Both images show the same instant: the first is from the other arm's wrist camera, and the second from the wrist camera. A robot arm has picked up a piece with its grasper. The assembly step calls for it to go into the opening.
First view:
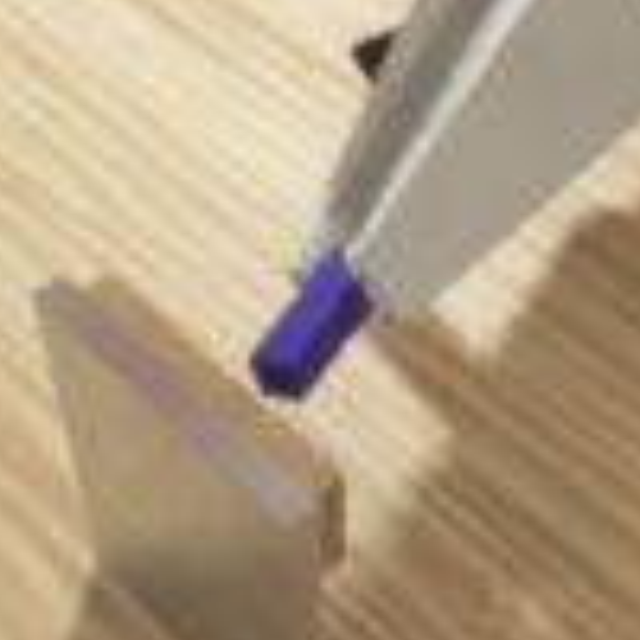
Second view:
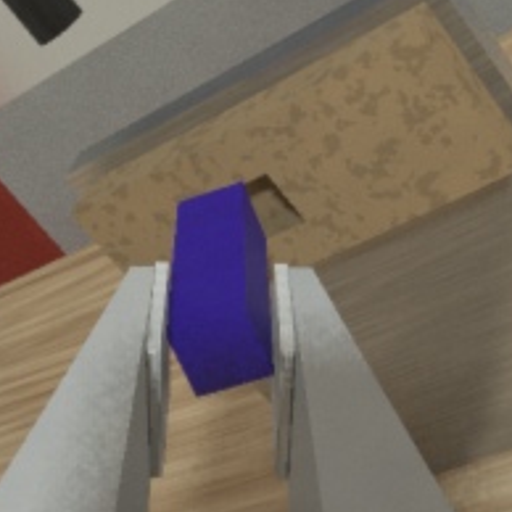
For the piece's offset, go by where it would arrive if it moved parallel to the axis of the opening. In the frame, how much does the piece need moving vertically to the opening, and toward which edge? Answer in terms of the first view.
2.9 mm, toward the bottom edge
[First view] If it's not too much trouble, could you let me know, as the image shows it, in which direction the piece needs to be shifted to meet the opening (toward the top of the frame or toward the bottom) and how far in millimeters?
Toward the bottom of the frame, 2.9 mm
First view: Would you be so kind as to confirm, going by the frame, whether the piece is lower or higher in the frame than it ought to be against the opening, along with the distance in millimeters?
Higher, 2.9 mm
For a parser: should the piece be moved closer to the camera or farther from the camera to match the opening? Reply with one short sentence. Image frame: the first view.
It should be moved farther from the camera.
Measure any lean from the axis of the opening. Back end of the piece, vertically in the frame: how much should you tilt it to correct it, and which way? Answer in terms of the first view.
15°, down
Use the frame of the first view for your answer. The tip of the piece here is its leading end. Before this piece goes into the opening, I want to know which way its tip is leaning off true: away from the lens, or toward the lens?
Toward the lens
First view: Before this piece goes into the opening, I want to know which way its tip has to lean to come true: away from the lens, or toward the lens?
Away from the lens
